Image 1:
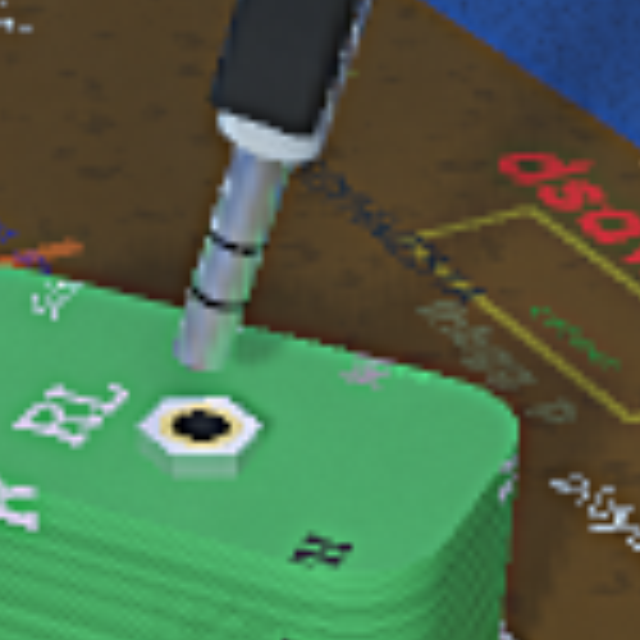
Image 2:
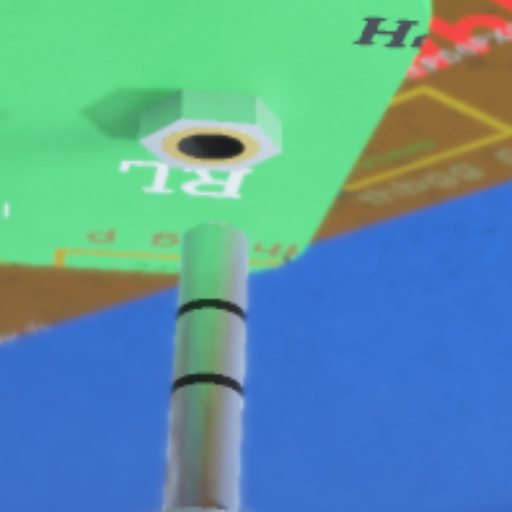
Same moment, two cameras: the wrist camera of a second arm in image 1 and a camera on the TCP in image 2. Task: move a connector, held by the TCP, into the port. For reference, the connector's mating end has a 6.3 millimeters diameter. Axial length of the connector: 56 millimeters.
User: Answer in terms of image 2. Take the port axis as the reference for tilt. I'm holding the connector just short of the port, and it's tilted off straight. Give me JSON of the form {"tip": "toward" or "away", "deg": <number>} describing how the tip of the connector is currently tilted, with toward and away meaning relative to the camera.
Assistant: {"tip": "away", "deg": 14}
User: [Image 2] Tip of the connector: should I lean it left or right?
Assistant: Left.
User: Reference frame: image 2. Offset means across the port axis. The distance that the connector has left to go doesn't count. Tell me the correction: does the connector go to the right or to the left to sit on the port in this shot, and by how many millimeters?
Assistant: To the left, 0.7 millimeters
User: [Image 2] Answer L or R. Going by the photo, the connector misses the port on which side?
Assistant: R
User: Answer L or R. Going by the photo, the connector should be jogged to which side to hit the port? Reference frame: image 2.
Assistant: L
